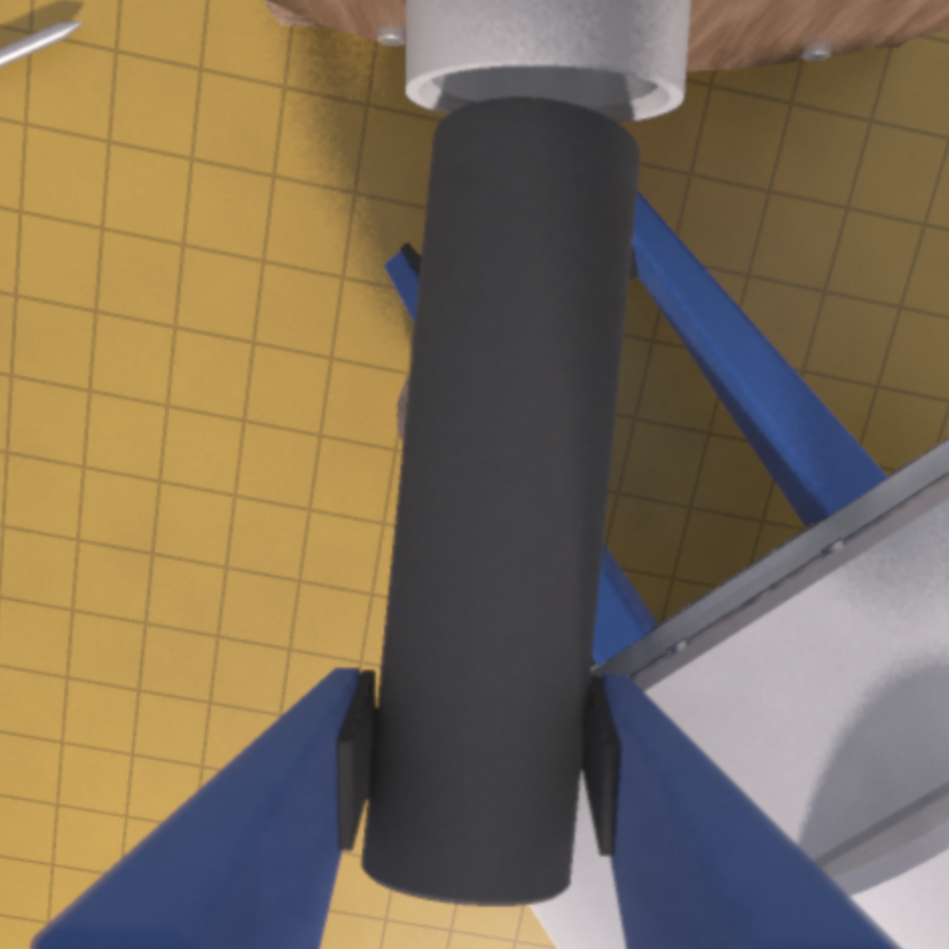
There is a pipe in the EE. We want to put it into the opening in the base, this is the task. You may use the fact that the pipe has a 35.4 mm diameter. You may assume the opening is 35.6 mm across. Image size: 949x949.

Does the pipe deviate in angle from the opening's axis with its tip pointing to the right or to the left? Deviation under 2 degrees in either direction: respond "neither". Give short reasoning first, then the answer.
Tip at (536, 153)
50 mm back along its center line: (507, 445)
If it were straight, that would be at (525, 449)
The difference has a component of 16.8 px to the left
At about 5.65 px/mm, that's 16.8 / 5.65 = 3.0 mm
Its tail end leans asin(3.0 / 50) = 3° that way, so its tip points to the right
=> Right

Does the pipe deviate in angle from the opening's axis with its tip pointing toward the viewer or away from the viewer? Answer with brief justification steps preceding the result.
If it were straight, the pipe would be seen about 81° from end-on
It's seen about 64° from end-on
Its tail end leans 81 - 64 = 17° toward the viewer, so its tip points away from the viewer
=> Away

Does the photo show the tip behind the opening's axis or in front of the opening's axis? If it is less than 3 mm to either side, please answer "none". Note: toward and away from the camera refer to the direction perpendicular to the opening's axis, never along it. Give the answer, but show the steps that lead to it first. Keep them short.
Tip at (536, 153), opening at (543, 97)
Gap along the axis ≈ 6.4 mm
Pushed straight in, it lands at (537, 112)
Its miss has a component of 14.5 px away from the viewer
Scale that way ≈ 1.36 px/mm
Offset = 14.5 / 1.36 = 10.7 mm
=> Behind

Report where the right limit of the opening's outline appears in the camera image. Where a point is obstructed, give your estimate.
(656, 100)

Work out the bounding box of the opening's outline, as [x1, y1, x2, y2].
[431, 68, 657, 121]

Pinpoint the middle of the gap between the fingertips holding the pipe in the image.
(480, 720)

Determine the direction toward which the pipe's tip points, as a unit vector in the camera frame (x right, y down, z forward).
[0.10, -1.00, 0.01]

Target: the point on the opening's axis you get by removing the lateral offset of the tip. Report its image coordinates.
(542, 142)
